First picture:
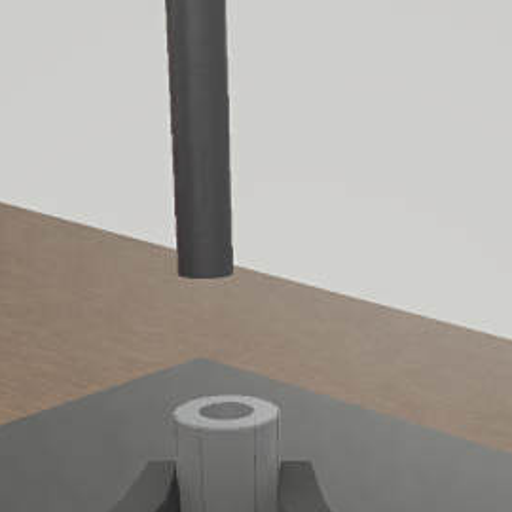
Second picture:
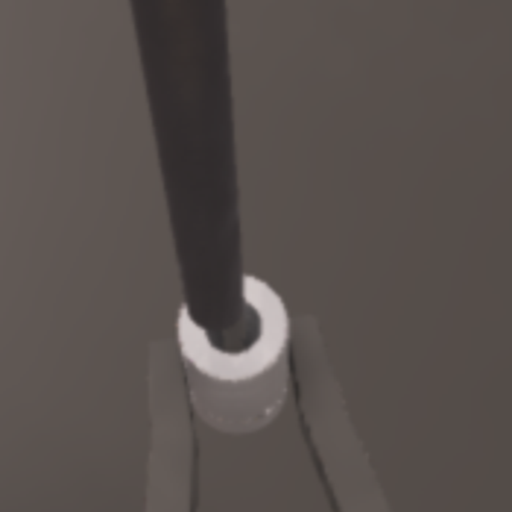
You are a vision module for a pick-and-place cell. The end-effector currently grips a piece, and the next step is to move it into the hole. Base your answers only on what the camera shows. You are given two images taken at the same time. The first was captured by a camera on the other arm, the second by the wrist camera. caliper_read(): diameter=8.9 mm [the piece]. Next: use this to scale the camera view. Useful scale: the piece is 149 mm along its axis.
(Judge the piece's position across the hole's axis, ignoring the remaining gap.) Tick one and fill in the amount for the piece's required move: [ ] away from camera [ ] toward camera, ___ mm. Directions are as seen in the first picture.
Away from camera, 2.6 mm
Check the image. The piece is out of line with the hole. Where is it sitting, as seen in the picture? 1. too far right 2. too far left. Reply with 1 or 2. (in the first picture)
2
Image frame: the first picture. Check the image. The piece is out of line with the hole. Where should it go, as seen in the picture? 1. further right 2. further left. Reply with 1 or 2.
1
